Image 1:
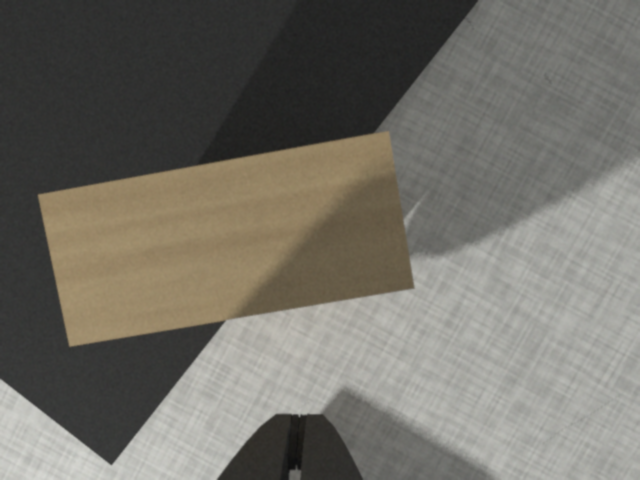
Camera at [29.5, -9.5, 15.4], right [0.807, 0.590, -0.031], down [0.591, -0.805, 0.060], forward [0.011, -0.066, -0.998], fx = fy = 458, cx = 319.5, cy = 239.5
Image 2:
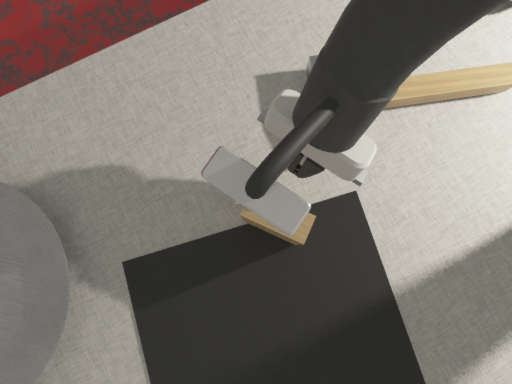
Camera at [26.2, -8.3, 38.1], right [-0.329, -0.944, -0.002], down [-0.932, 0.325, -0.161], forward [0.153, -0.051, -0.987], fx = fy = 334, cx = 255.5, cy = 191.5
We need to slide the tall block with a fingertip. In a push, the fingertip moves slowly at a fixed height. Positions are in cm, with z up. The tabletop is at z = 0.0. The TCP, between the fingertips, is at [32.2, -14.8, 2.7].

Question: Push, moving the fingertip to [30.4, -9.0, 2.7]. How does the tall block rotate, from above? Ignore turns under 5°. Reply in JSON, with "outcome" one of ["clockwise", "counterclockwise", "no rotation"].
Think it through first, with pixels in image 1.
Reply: The push goes from [299, 419] to [370, 218].
In image 1, it goes mostly up.
The center of mass is at [257, 232]. Projected to the push's height, it's at [262, 231].
The push's line passes right of the center of mass.
Pushing up, right of the center of mass, turns it counterclockwise.
Answer: {"outcome": "counterclockwise"}

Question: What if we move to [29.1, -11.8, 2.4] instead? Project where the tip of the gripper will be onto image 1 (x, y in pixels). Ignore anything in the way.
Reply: [273, 268]

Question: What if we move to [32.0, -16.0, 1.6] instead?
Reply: [275, 429]
